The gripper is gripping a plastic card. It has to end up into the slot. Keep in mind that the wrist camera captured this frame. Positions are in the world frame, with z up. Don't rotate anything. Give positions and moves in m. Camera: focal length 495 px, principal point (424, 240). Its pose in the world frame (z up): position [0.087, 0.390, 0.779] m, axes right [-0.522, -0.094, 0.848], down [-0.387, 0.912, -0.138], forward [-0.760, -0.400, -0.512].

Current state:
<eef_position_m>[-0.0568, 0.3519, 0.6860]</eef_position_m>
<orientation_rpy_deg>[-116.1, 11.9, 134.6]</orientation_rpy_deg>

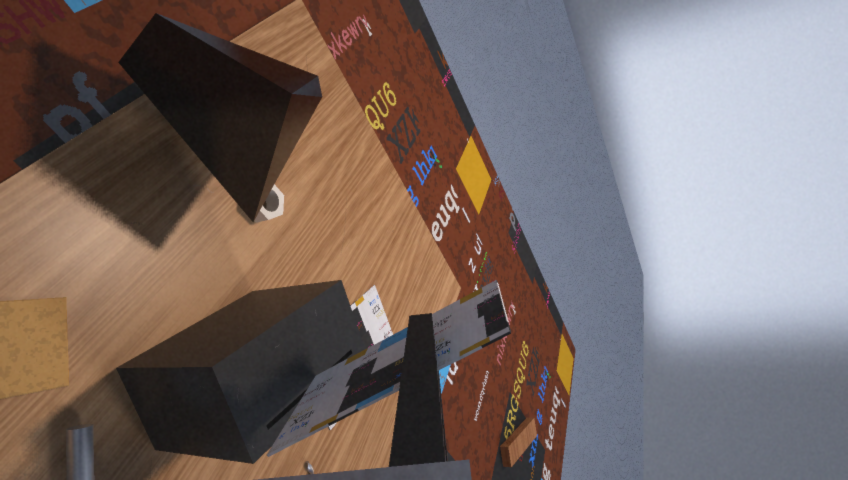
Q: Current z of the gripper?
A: 0.6860
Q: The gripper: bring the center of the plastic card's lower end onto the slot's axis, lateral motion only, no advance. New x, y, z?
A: [-0.0758, 0.3399, 0.6860]
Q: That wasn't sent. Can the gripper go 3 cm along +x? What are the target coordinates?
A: [-0.0268, 0.3519, 0.6860]
